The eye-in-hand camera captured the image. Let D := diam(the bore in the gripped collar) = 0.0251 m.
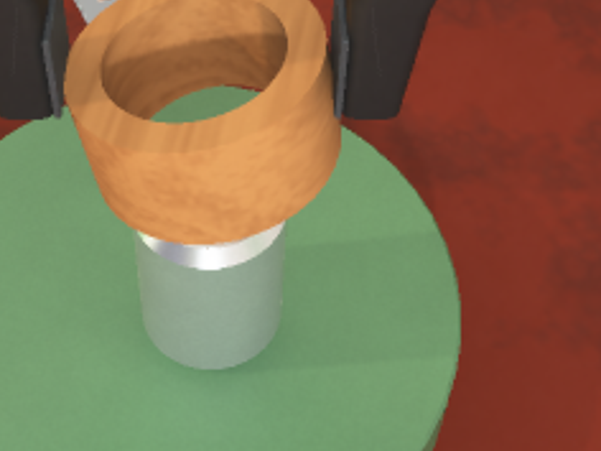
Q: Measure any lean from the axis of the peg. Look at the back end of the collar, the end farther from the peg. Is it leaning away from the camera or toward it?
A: Away
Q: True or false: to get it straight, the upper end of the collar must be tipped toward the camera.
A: True
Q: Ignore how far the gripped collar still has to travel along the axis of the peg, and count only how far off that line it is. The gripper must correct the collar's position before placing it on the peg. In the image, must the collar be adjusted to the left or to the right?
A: To the left
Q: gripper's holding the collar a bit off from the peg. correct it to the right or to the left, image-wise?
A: to the left
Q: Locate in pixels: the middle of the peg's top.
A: [209, 194]
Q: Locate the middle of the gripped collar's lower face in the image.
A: [217, 147]
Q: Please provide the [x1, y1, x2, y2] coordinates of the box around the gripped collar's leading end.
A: [97, 62, 341, 245]
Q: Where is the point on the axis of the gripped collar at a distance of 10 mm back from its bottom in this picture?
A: [204, 97]
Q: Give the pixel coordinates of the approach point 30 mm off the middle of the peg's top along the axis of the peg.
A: [205, 52]
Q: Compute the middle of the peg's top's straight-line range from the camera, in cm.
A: 17.2 cm
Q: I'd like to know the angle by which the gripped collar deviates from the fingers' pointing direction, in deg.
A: 10
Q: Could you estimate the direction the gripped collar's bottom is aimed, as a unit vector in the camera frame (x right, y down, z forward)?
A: [0.16, 0.73, 0.67]
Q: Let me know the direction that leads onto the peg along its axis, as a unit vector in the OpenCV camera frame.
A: [-0.01, 0.69, 0.72]
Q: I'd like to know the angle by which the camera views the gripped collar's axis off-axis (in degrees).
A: 45
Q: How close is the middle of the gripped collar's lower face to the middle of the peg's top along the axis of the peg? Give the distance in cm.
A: 1.09 cm
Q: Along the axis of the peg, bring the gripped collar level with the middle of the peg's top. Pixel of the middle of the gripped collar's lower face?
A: [218, 194]
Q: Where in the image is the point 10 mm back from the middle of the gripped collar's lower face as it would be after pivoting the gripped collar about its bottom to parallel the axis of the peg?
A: [217, 99]
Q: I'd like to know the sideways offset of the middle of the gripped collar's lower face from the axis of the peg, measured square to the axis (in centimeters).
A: 0.14
